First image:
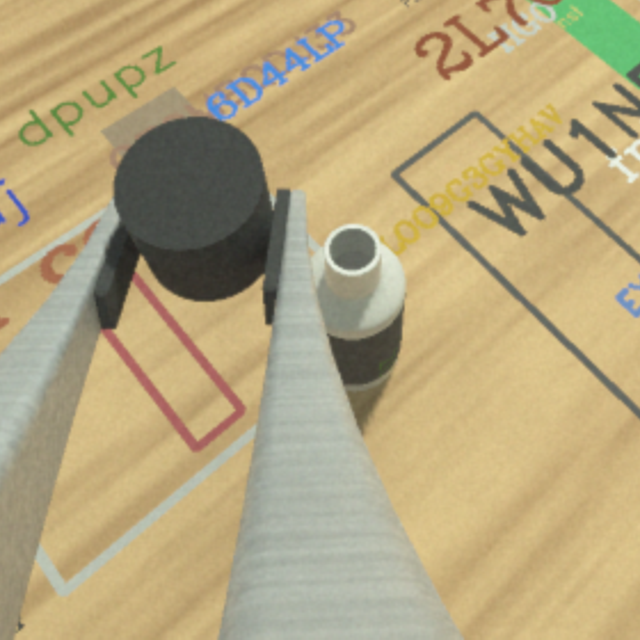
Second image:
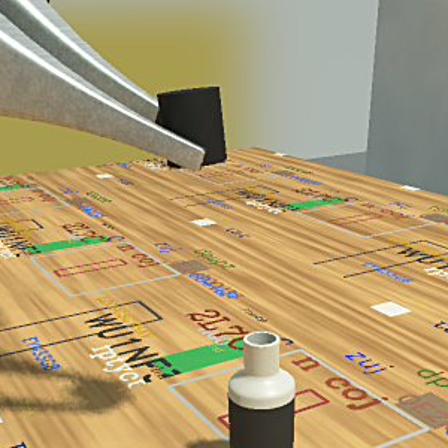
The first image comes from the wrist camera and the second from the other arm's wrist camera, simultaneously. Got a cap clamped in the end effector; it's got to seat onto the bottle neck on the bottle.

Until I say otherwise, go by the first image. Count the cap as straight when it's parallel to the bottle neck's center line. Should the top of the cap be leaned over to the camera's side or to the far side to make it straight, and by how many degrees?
To the far side, 5.0 degrees.

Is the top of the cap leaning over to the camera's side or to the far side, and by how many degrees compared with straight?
To the camera's side, 5.0 degrees.

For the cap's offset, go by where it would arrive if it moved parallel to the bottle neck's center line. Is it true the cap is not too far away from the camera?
Yes

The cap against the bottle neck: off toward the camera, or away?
toward the camera

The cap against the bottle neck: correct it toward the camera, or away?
away

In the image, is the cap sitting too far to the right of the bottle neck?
No

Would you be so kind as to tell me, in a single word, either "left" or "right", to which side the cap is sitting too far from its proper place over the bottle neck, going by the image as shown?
left
